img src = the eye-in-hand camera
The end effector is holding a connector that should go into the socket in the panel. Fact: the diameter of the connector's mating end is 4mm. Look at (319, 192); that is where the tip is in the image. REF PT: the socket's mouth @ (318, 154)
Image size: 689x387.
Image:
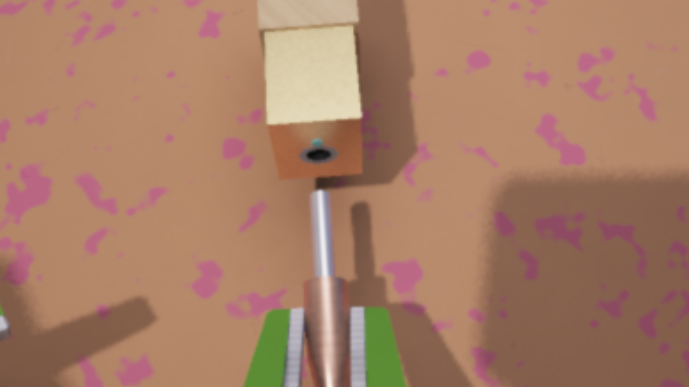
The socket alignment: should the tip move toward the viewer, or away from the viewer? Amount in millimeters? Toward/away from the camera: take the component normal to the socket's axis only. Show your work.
Tip at (319, 192), socket at (318, 154)
Gap along the axis ≈ 5.6 mm
Pushed straight in, it lands at (318, 166)
Its miss has a component of 11.1 px away from the viewer
Scale that way ≈ 2.37 px/mm
Offset = 11.1 / 2.37 = 4.7 mm
Answer: 4.7 mm toward
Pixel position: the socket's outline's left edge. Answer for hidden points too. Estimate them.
(306, 155)
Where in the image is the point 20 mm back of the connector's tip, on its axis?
(326, 293)
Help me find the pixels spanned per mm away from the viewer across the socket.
2.4
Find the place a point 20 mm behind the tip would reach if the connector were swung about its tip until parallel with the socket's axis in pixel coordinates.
(326, 293)
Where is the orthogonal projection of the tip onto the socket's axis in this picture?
(320, 181)
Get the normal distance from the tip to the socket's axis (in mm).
4.7
